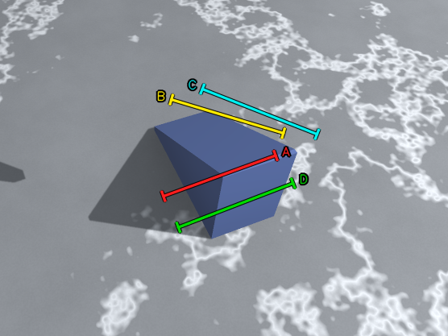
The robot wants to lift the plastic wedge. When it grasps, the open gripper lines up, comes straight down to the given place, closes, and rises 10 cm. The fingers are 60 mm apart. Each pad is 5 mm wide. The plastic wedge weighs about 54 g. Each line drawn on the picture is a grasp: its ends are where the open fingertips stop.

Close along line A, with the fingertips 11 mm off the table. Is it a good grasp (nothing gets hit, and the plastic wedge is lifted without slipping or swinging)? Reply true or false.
true
